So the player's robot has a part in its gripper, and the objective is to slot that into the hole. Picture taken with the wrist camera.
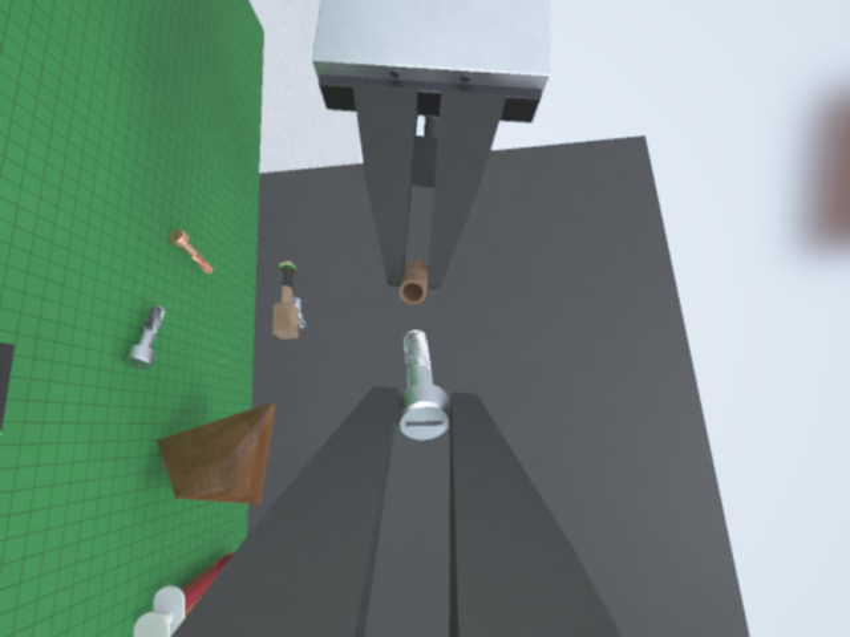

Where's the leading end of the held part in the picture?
(415, 338)
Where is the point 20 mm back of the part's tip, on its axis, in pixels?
(419, 377)
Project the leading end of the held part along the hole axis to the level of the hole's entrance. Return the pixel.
(420, 292)
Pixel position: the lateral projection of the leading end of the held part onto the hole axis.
(405, 338)
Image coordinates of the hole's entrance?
(412, 292)
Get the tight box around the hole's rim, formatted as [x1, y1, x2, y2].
[402, 282, 422, 301]
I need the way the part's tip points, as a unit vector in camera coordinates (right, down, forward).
[-0.09, -0.57, 0.82]
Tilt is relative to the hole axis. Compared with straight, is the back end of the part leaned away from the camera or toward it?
Away from the camera
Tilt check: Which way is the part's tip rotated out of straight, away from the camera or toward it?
The tip is rotated 7° toward the camera.
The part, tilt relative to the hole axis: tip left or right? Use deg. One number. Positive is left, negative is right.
8
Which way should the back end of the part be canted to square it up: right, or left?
It should be canted left.
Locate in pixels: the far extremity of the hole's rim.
(411, 301)
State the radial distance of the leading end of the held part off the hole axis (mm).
3.5
